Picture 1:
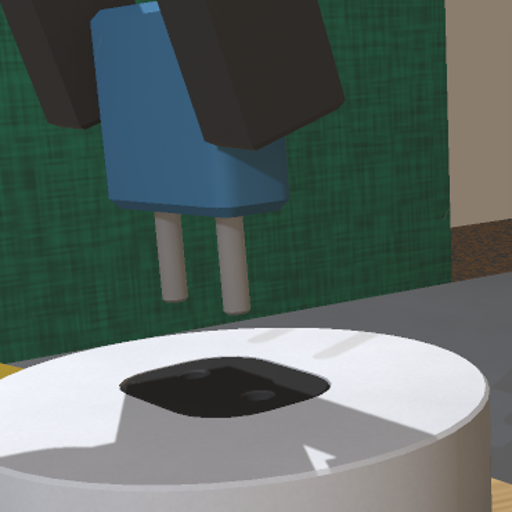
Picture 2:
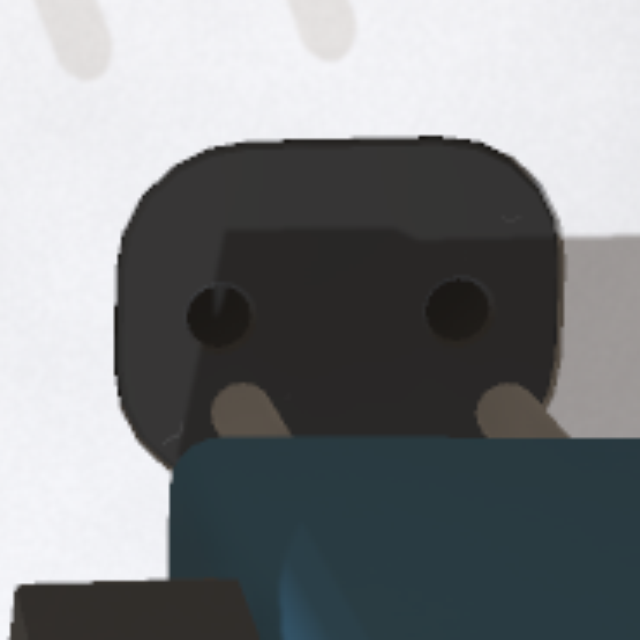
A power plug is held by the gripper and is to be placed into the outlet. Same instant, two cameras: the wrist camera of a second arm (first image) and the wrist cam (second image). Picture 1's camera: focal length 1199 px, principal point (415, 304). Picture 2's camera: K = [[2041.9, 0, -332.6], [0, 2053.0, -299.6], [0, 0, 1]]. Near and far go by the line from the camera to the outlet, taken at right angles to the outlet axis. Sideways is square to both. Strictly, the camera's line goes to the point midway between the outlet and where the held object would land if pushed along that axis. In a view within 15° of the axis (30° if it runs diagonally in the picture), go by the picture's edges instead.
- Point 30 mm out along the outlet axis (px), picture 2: (505, 511)
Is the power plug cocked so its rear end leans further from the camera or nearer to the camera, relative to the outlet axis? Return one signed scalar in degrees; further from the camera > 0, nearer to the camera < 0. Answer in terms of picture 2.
-2
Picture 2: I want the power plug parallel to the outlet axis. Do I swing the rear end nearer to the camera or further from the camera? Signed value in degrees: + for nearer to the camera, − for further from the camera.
-2
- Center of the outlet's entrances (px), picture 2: (339, 315)
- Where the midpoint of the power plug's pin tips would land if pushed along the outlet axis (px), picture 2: (308, 329)
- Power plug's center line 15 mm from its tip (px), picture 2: (448, 516)
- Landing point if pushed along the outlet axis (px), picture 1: (210, 383)
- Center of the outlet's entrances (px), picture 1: (224, 384)
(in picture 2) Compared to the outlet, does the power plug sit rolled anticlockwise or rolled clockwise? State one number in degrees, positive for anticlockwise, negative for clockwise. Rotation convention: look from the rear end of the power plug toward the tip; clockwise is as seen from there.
-1
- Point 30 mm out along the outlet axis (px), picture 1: (212, 208)
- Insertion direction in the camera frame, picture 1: [0.03, 0.97, 0.22]
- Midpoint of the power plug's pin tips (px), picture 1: (205, 306)
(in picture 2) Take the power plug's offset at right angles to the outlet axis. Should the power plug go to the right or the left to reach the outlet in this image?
The right
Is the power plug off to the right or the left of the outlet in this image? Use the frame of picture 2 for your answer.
The left
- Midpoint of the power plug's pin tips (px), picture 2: (371, 409)
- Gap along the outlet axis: 13.4 mm
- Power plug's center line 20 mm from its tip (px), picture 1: (194, 187)
